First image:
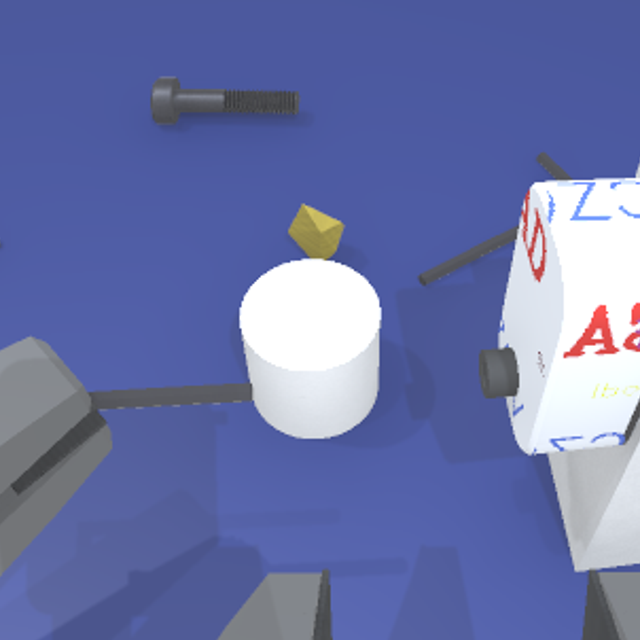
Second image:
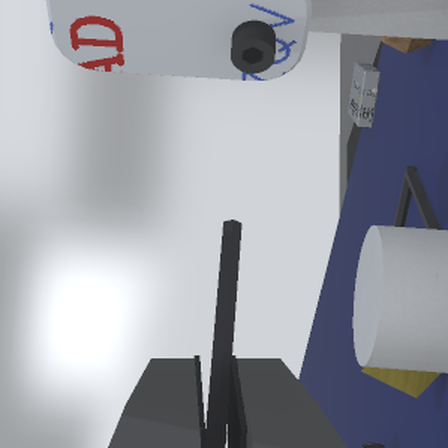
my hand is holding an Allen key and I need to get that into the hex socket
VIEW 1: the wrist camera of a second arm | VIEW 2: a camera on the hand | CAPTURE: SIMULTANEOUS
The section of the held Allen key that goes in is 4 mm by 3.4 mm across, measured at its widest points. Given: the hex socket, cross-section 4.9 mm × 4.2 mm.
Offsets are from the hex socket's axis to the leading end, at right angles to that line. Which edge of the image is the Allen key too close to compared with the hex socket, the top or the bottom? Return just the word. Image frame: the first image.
top
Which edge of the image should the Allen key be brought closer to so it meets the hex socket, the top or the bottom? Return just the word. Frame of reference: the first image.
bottom
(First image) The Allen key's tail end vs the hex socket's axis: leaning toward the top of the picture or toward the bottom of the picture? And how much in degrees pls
4 degrees up
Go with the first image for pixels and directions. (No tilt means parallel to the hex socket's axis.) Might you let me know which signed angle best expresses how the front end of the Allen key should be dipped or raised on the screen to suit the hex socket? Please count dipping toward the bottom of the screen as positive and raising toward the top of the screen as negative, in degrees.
-4°
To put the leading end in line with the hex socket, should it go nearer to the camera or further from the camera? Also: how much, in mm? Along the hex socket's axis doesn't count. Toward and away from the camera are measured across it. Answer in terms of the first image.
1.7 mm further
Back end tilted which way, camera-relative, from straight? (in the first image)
Away from the camera.
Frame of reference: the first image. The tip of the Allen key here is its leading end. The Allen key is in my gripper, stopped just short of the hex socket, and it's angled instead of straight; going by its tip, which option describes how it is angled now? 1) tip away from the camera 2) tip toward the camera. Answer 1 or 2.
2
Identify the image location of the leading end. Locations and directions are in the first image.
[252, 392]
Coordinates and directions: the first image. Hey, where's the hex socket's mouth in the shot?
[483, 374]
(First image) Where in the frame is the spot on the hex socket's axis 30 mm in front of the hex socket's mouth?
[327, 390]
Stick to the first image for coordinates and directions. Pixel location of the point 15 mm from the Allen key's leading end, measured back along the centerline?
[172, 396]
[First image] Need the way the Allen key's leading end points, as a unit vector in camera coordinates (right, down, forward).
[1.00, -0.05, 0.08]
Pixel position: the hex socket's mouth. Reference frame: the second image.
[252, 56]
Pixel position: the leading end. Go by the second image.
[232, 224]
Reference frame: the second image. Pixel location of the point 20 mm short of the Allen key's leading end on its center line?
[224, 321]
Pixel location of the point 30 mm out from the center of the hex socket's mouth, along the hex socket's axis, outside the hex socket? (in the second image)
[247, 166]
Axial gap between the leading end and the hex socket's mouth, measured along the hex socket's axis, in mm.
43.9 mm
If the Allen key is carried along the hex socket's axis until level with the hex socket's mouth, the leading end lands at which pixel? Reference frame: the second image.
[242, 56]
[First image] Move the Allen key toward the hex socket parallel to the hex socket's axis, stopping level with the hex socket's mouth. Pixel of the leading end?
[484, 367]
